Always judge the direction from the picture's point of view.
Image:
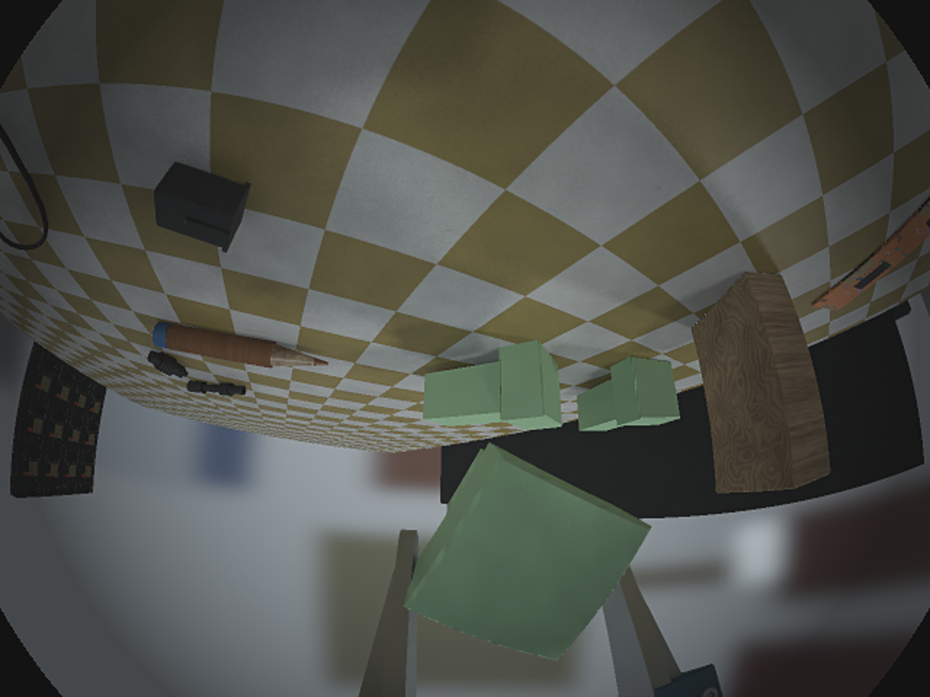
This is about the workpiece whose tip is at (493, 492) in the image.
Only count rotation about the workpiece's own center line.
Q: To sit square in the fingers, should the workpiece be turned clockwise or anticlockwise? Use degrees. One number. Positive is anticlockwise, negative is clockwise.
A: 31
